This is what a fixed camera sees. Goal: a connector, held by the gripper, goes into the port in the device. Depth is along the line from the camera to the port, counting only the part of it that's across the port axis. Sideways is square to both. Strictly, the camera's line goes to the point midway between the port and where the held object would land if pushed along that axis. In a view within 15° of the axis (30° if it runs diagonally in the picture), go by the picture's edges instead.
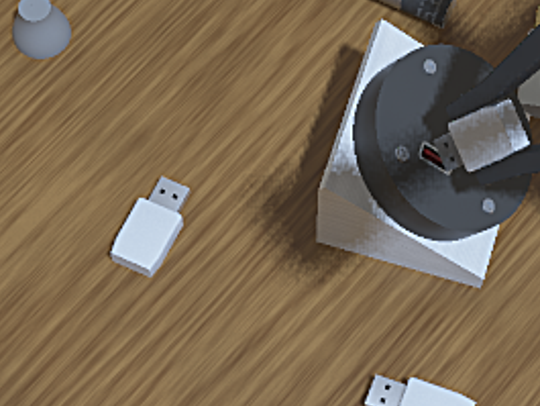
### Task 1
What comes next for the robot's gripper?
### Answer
Turn the connector 41° counterclockwise, as seen from its tail end. Then push it straight in.
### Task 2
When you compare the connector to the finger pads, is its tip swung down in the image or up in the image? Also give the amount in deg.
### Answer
up, 1°
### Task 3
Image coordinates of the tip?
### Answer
(443, 154)
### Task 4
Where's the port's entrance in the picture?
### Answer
(436, 158)
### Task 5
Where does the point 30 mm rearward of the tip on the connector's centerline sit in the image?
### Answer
(498, 130)
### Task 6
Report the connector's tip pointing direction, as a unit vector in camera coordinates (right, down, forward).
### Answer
[-0.53, 0.15, 0.83]
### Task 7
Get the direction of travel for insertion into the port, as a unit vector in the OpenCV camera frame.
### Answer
[-0.50, 0.17, 0.85]
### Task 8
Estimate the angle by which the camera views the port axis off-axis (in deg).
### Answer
39°
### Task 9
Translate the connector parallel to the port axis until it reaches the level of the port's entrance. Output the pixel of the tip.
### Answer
(436, 157)
